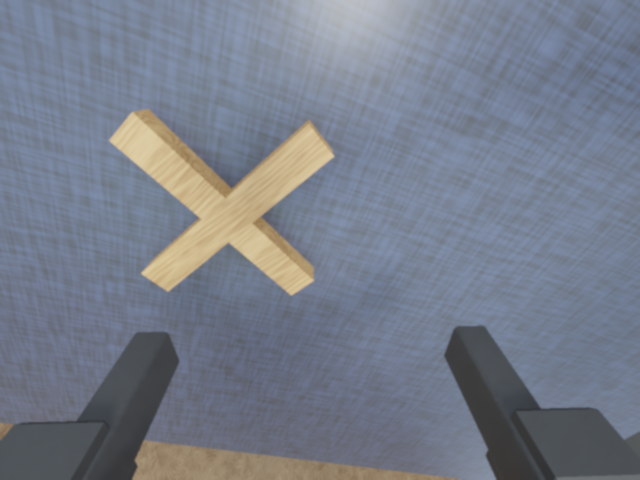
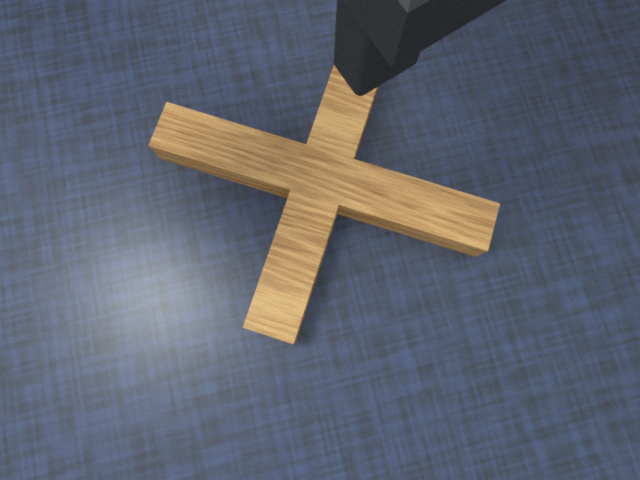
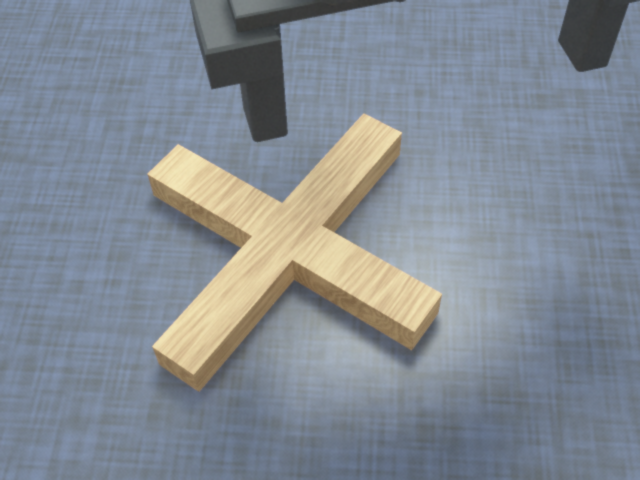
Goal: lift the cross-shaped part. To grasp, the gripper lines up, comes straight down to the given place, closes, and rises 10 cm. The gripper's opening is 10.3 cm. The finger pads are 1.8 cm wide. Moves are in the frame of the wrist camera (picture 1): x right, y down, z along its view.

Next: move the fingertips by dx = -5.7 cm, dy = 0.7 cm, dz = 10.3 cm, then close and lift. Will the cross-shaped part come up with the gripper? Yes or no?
No

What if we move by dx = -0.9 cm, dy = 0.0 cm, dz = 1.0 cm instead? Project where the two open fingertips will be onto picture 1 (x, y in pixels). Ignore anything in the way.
[166, 337] and [415, 332]

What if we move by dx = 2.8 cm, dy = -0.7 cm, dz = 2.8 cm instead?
[264, 310] and [478, 307]

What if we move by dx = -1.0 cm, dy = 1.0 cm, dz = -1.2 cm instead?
[126, 392] and [435, 384]

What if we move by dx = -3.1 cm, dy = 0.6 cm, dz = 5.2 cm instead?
[167, 321] and [351, 318]
